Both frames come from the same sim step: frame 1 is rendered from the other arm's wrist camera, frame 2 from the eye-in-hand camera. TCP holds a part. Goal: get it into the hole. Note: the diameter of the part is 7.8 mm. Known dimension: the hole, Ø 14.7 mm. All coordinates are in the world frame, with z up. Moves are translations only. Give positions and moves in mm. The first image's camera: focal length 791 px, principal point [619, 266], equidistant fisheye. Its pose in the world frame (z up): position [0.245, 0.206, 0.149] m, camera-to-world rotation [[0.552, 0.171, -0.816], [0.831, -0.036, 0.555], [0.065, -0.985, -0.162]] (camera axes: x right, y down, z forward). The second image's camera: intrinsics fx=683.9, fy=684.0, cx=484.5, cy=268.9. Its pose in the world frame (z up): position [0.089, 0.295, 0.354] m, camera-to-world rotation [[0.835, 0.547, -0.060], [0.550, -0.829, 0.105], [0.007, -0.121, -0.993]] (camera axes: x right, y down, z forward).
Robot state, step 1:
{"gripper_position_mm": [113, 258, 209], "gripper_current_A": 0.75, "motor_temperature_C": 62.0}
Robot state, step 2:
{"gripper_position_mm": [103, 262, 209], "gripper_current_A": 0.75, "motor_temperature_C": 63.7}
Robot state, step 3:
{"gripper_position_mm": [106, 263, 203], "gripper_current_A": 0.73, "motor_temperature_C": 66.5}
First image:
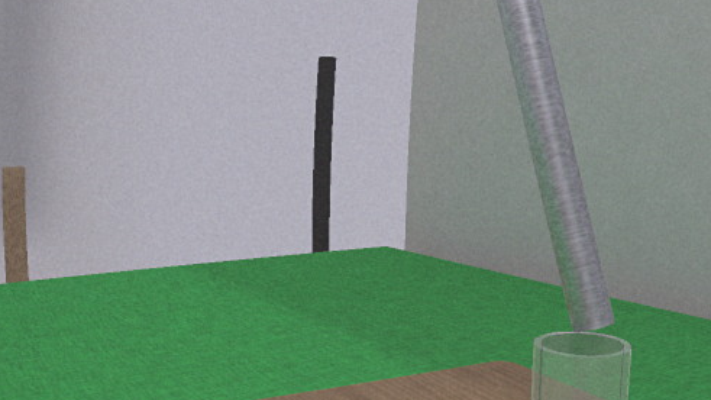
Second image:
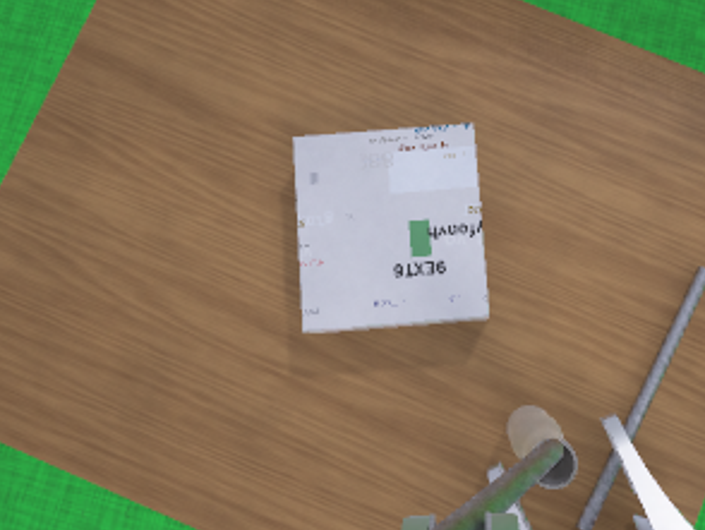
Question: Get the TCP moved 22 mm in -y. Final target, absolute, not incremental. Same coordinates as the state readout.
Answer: [106, 241, 203]

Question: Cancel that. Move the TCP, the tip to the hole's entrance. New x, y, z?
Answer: [109, 259, 201]

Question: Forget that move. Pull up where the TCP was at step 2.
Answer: [103, 262, 209]
